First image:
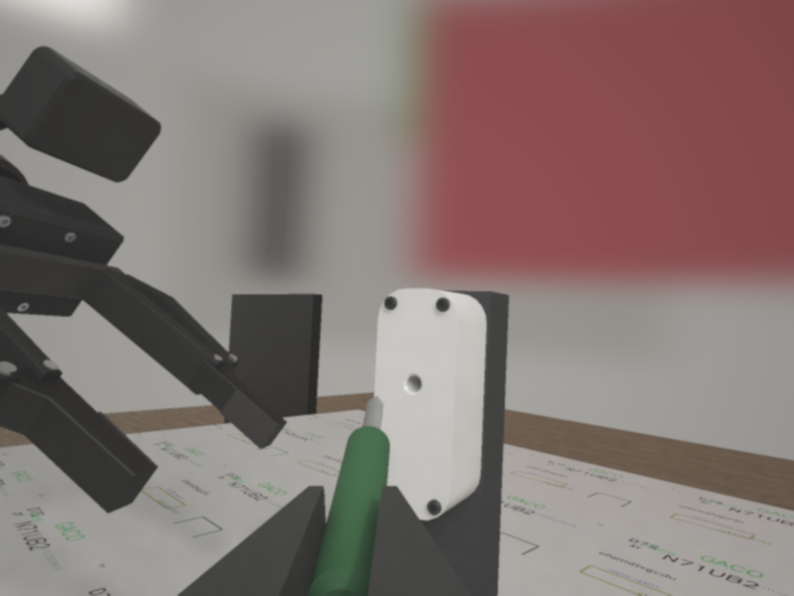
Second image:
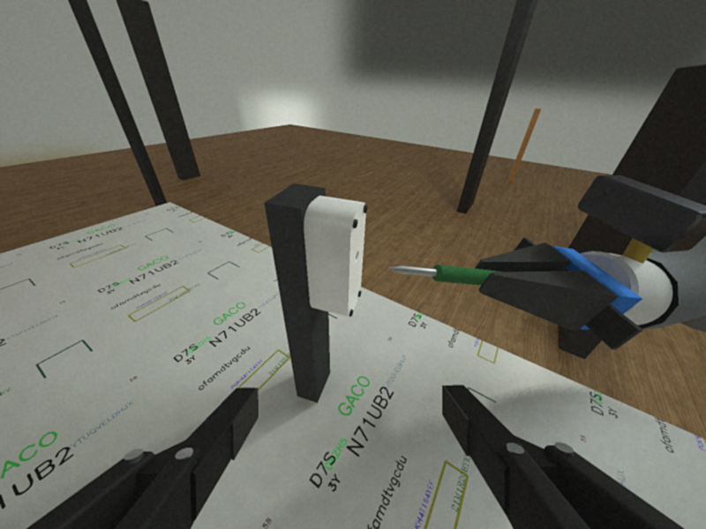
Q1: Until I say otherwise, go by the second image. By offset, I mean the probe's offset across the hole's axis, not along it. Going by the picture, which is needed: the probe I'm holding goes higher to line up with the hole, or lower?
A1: higher
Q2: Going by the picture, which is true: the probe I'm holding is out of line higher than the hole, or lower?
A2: lower
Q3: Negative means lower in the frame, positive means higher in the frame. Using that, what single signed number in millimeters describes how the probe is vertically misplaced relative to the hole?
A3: -3 mm
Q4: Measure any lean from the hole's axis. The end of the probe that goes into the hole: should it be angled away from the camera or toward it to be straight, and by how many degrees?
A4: Away from the camera, 31°
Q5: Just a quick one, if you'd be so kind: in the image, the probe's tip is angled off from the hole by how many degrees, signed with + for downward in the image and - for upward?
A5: +5°
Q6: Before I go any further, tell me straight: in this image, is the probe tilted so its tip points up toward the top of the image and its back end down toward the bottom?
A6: No
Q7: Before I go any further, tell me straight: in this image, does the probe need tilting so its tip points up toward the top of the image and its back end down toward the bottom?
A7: Yes
